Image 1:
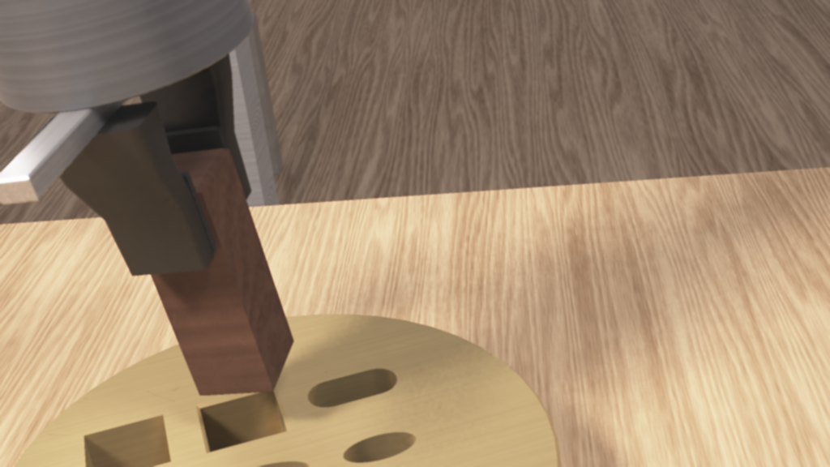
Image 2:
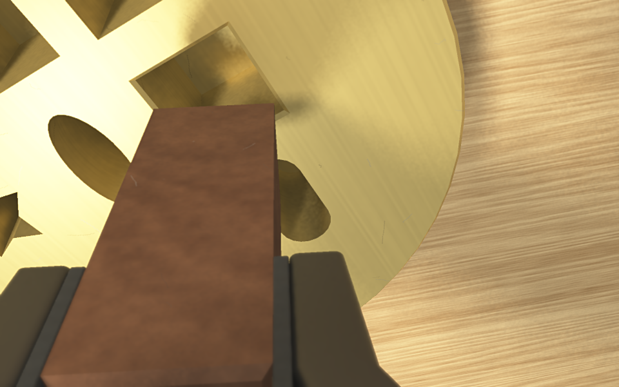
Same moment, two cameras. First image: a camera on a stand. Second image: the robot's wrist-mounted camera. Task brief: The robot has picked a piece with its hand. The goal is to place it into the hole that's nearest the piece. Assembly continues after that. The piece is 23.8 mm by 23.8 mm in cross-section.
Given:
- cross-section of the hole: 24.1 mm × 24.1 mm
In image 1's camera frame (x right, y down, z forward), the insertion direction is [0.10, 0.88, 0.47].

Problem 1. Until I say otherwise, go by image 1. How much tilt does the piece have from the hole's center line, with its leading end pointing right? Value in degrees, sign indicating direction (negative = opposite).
7
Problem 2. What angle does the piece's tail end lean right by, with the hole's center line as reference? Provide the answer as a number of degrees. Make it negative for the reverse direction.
-7
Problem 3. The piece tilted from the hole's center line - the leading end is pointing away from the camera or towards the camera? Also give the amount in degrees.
Away, 1°
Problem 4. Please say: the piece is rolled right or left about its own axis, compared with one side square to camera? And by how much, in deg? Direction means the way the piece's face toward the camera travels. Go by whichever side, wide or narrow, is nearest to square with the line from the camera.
Left, 29°
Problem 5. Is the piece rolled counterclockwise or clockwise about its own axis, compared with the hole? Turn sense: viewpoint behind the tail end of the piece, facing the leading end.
Clockwise
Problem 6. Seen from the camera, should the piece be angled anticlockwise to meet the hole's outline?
Yes
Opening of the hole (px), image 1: (242, 417)
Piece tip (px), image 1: (249, 370)
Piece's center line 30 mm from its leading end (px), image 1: (219, 291)
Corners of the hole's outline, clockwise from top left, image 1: (199, 405), (272, 386), (287, 429), (209, 450)
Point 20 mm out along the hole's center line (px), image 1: (230, 365)
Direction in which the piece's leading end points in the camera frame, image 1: [0.21, 0.84, 0.51]
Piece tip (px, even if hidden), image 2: (220, 156)
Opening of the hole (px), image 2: (211, 97)
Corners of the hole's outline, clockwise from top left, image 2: (134, 82), (227, 27), (284, 112), (198, 159)
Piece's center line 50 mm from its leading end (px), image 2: (193, 323)
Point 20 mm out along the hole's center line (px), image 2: (210, 144)
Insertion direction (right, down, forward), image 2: [-0.11, -0.60, 0.79]
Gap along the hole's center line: 16.9 mm
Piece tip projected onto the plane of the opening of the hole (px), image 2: (220, 116)
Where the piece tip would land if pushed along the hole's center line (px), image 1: (258, 414)
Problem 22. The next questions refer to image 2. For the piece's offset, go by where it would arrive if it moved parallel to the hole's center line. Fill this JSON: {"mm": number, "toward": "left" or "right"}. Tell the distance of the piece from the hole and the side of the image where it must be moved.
{"mm": 2.0, "toward": "left"}
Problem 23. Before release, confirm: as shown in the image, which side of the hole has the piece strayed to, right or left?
Right
